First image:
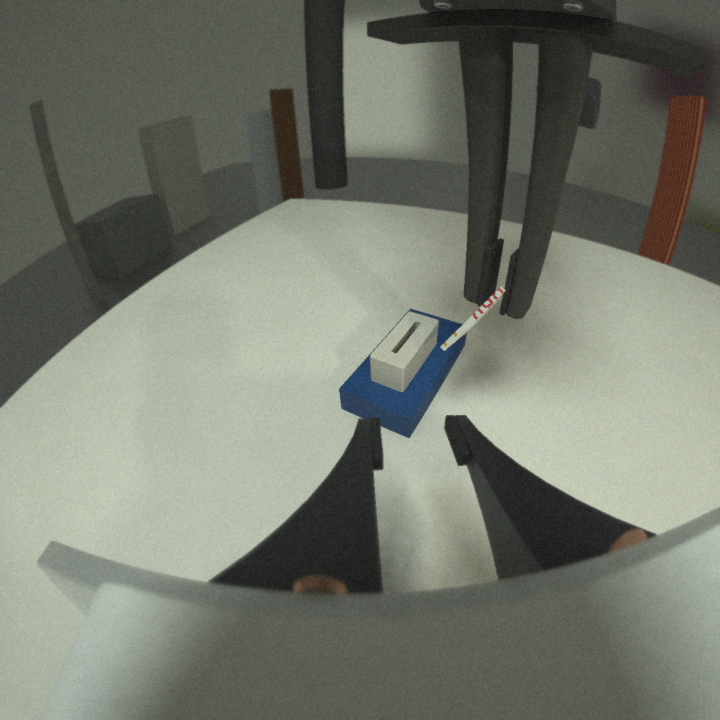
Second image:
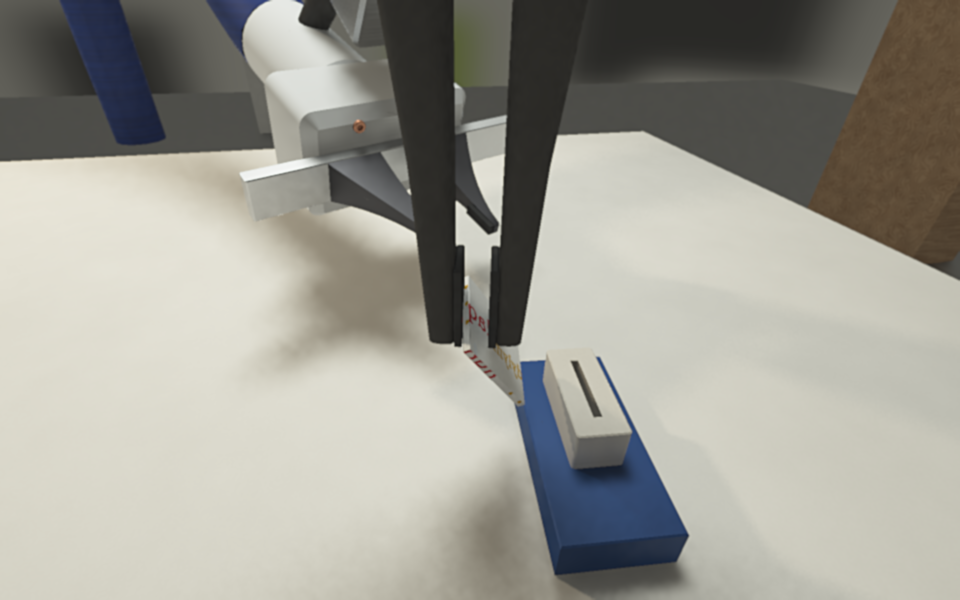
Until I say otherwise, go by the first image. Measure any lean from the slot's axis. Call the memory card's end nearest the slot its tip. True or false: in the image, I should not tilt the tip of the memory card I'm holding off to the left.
True

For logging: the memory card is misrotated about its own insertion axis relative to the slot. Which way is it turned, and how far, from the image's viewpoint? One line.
clockwise 8 degrees

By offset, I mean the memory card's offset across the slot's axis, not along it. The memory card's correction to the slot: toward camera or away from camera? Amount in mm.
Away from camera, 8.9 mm.

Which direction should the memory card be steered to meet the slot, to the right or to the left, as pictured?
It should be steered to the left.

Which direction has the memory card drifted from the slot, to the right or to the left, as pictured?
It has drifted to the right.

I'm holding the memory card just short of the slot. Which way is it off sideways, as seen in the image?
Right.
